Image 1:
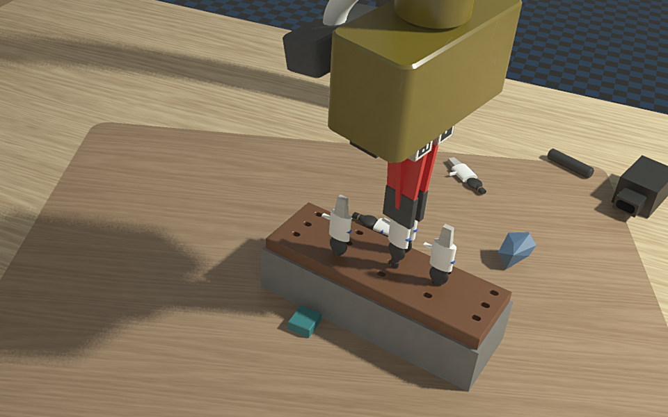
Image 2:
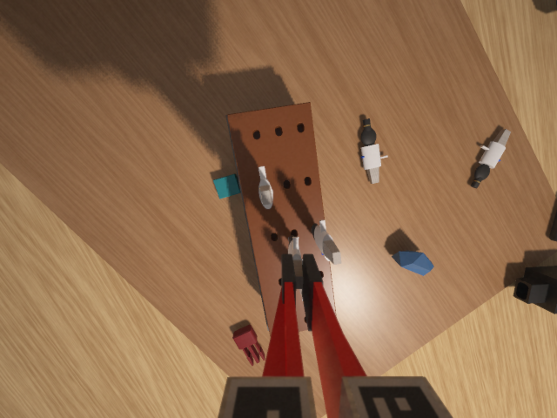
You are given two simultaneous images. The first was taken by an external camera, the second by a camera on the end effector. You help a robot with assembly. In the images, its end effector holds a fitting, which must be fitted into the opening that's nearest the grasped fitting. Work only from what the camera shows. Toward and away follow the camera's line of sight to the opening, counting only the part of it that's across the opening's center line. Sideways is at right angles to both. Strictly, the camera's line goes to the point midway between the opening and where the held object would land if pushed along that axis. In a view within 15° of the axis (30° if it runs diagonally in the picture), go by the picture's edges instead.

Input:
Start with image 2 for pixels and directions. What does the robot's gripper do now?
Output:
Tilt the fitting's rear end 4 deg right, pivoting on its tip. Twist it 9 deg counterclockwise, as seen from its rear end. Move the fitting 3.5 mm right and 3.1 mm toward the camera. Then slide it straight in.
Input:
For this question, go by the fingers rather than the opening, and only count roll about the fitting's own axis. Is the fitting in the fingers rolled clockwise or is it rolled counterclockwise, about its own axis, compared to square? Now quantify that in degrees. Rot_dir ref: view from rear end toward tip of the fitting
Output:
Unclear from this view: somewhere between 11 deg clockwise and 17 deg counterclockwise. A closer look or another angle would help.
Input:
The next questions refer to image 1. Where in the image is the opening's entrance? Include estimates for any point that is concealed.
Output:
(391, 262)
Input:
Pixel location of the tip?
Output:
(394, 266)
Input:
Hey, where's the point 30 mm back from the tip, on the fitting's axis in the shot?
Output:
(398, 236)
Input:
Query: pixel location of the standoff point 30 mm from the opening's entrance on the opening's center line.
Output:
(396, 230)
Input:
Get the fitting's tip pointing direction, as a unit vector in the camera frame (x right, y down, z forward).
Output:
[-0.05, 0.75, 0.66]
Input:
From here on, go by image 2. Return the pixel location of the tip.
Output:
(291, 239)
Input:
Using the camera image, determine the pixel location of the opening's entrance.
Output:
(294, 233)
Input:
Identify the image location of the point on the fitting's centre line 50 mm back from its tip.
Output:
(297, 272)
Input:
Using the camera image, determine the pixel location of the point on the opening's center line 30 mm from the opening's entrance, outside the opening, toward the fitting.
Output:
(300, 248)
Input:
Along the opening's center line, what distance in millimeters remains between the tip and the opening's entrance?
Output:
0.3 mm
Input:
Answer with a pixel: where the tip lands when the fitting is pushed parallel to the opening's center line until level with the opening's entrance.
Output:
(291, 238)
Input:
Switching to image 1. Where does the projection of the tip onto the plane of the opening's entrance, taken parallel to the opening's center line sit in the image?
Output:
(394, 266)
